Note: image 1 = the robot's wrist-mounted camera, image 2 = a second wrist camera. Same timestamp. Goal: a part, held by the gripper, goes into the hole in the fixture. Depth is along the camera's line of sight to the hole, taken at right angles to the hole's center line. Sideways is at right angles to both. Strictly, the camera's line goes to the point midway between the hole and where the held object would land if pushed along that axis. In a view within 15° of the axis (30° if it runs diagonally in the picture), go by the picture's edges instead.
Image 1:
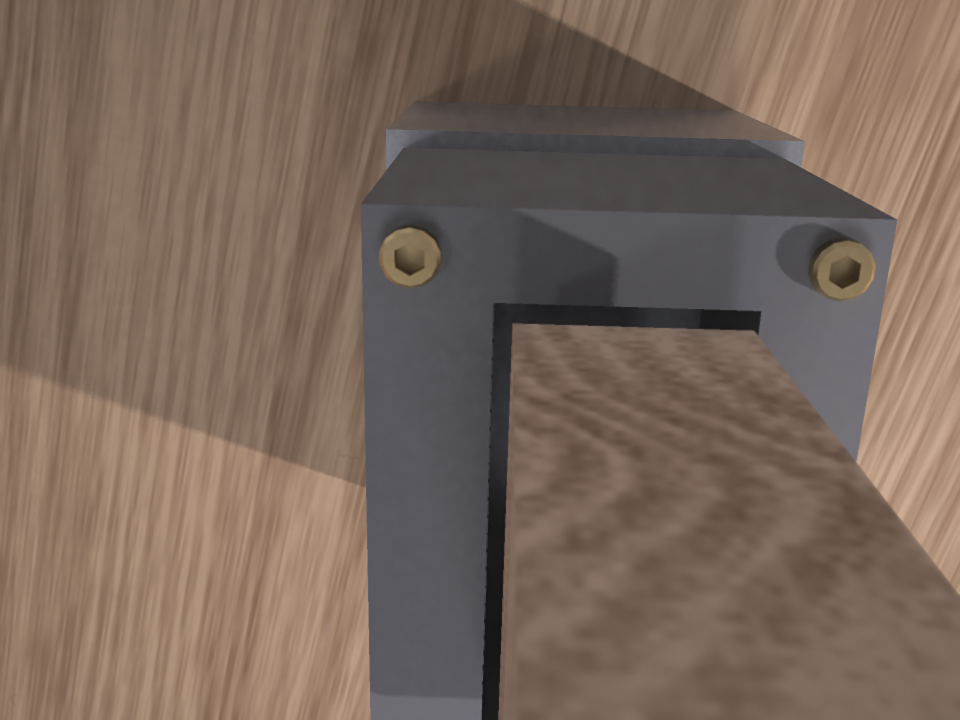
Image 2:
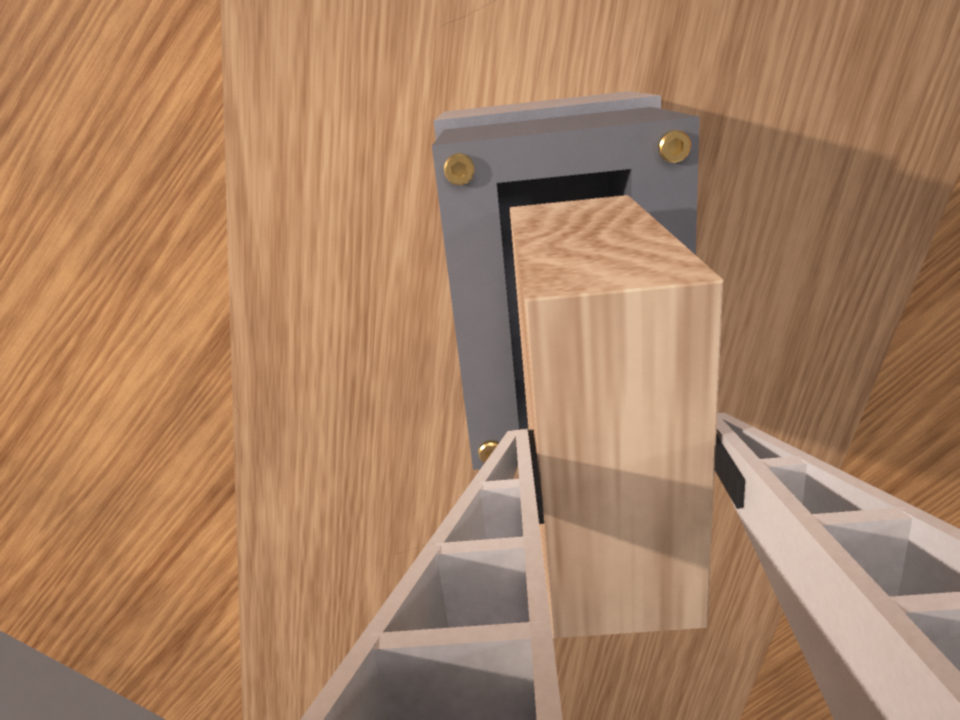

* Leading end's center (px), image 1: (613, 570)
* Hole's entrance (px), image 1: (607, 555)
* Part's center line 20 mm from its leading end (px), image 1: (634, 682)
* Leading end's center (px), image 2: (574, 328)
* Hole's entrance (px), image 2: (570, 311)
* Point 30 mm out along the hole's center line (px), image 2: (587, 360)
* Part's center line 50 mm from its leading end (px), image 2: (611, 438)
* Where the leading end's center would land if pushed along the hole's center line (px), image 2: (571, 319)
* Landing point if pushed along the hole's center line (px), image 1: (608, 540)
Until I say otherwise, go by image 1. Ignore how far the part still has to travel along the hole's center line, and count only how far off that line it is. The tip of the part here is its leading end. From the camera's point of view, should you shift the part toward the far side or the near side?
The far side
